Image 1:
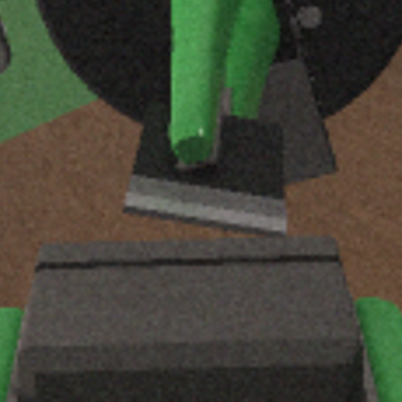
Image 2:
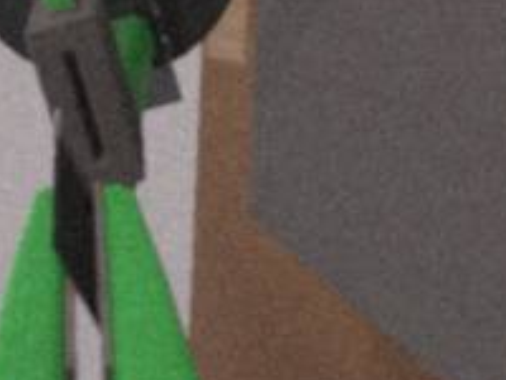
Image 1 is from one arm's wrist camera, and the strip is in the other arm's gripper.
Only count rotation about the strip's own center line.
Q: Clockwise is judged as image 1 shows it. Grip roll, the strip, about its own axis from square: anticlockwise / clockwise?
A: Clockwise

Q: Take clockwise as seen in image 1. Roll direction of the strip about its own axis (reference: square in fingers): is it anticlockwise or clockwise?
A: Clockwise

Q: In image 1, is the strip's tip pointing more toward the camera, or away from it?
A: Toward

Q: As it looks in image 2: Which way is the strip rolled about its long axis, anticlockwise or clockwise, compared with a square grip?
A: Anticlockwise

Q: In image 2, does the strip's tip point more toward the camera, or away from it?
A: Away
